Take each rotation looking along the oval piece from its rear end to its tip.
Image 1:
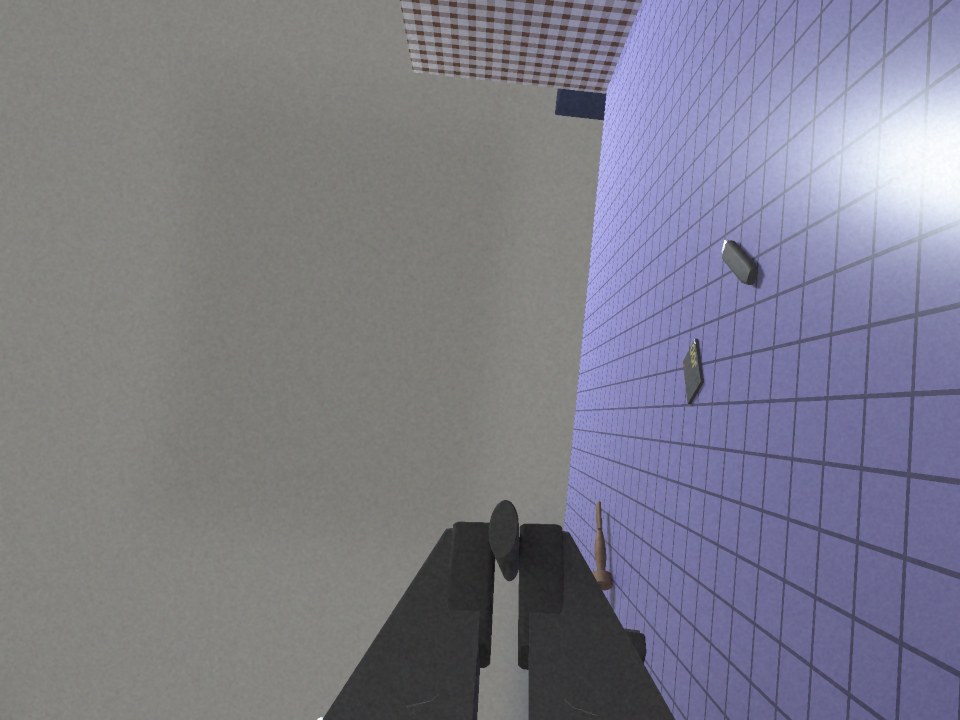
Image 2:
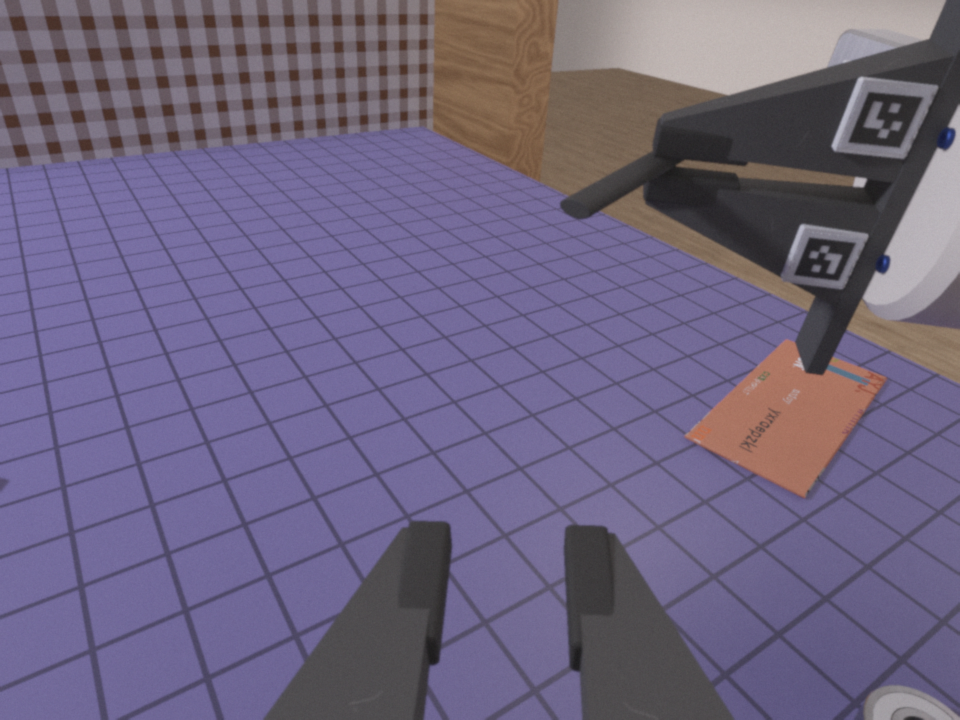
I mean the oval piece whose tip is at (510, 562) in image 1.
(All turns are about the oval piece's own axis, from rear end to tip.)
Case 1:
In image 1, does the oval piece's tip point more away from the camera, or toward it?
Away
